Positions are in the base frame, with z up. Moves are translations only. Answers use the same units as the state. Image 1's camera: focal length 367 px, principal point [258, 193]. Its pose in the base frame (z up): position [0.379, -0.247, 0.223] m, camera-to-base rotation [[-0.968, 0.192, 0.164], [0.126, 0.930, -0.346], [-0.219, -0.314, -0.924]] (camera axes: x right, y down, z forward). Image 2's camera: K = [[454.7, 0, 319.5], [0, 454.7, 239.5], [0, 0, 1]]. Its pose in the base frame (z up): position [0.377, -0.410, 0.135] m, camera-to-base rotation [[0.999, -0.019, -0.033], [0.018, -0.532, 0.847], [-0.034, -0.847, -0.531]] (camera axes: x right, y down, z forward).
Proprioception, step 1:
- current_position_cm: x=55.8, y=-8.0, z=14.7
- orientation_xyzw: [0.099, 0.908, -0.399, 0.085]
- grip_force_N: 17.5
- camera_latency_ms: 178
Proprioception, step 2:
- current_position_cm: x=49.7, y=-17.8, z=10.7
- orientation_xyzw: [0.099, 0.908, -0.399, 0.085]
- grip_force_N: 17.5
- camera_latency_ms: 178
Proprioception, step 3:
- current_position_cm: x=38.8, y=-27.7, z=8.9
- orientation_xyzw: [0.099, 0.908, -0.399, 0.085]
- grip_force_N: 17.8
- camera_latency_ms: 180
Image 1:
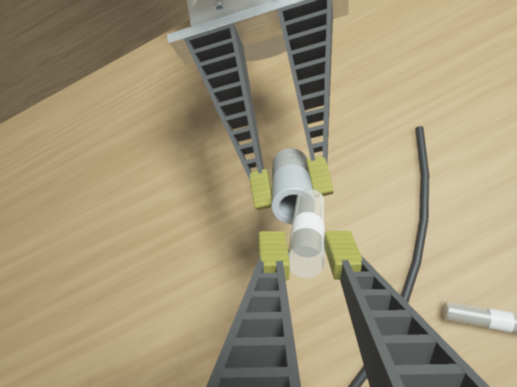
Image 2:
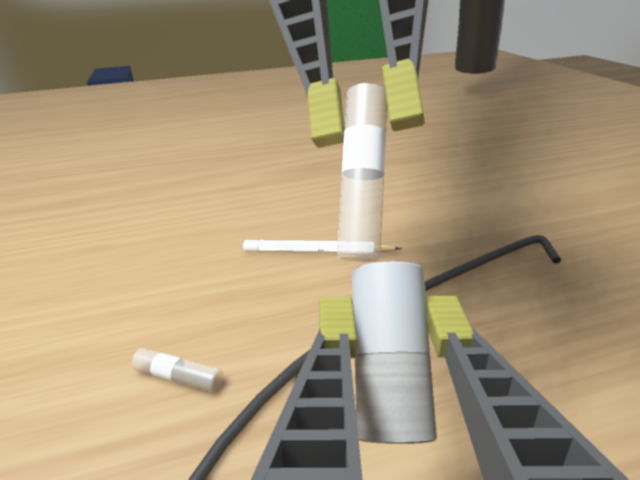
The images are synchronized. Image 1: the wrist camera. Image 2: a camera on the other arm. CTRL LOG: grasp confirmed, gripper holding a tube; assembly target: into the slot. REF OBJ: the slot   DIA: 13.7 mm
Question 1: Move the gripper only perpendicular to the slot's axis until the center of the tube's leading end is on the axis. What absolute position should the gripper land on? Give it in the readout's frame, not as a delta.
x=39.7, y=-27.5, z=8.6
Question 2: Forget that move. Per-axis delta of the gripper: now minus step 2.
x=-10.9, y=-9.9, z=-1.8
